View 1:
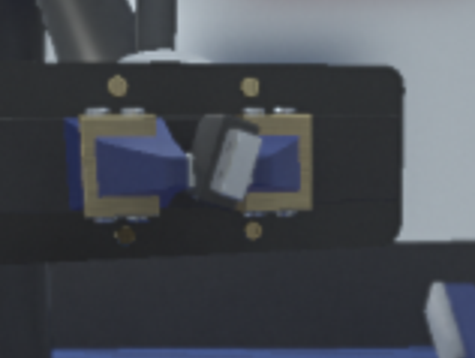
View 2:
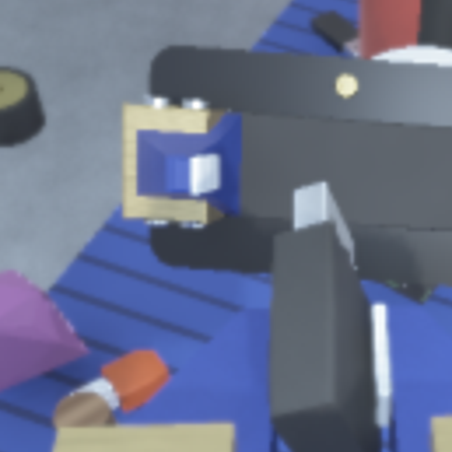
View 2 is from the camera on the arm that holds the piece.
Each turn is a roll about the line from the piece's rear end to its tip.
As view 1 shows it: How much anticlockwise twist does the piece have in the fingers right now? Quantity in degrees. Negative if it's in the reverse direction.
-19.5
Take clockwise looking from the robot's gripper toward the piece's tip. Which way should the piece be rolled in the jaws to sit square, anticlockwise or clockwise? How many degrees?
clockwise, 19.5°
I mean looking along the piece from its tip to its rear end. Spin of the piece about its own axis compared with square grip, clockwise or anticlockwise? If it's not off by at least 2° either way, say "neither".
clockwise
